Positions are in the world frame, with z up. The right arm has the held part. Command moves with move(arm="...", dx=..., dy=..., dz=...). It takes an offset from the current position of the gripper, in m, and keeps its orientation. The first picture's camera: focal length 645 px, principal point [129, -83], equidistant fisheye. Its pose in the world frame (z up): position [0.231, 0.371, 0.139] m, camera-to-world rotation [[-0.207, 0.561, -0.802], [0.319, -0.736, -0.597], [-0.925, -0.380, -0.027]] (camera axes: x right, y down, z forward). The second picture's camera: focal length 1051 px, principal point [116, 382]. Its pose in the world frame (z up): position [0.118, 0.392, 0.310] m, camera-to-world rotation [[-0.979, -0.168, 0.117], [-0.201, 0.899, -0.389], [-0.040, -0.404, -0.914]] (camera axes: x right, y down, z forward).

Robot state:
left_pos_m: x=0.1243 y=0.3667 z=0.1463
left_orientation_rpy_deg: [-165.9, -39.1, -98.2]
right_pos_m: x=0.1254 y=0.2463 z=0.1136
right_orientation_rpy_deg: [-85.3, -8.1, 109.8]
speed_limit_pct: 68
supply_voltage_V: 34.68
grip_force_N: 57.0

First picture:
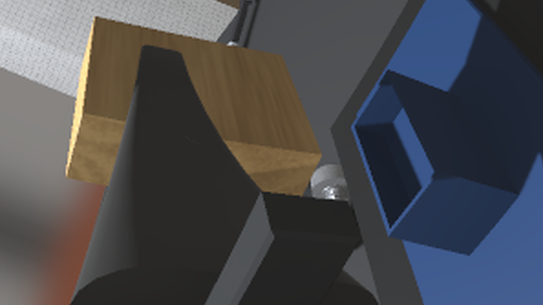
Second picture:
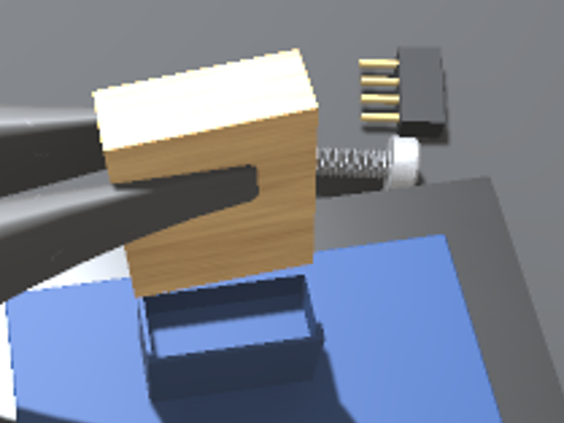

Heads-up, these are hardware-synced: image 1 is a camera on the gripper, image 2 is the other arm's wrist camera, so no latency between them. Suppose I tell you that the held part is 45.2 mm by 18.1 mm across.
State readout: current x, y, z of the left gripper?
x=0.1243 y=0.3667 z=0.1463
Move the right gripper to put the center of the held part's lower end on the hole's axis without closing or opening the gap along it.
move(arm="right", dx=-0.0053, dy=0.0001, dz=0.0000)
